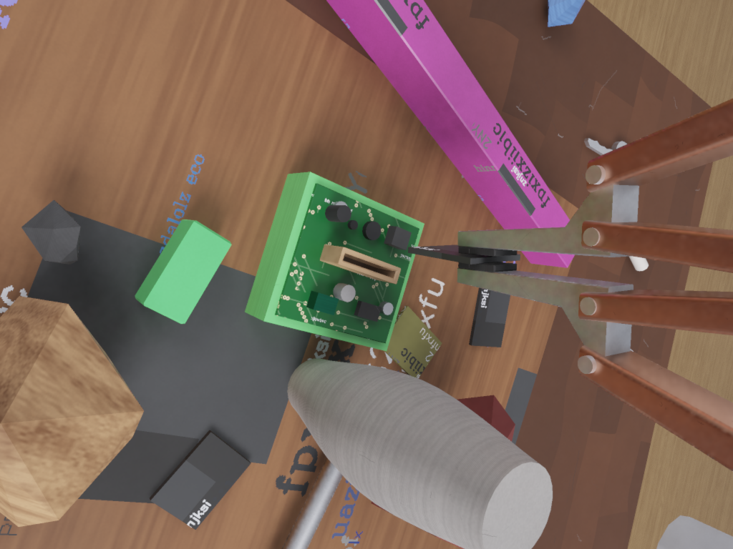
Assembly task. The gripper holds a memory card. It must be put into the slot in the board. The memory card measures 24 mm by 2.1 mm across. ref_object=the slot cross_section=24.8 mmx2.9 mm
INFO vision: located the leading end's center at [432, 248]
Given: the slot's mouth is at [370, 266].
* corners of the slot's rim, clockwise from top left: [345, 253], [396, 271], [394, 278], [343, 260]
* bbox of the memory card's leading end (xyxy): [407, 244, 455, 252]
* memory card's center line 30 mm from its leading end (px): [492, 258]
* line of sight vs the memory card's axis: 42°
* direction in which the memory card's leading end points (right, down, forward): [-0.56, -0.16, 0.81]

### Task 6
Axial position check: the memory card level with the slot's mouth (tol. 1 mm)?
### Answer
no
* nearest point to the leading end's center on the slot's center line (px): [388, 269]
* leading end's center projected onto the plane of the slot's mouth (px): [413, 246]

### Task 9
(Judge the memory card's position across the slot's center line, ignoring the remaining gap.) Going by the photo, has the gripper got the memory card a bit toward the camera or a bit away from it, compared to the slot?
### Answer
A bit away from the camera, 19.2 mm.

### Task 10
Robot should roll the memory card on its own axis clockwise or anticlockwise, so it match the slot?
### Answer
clockwise

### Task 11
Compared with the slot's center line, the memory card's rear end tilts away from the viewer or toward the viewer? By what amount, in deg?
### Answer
away, 1°
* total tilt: 2°
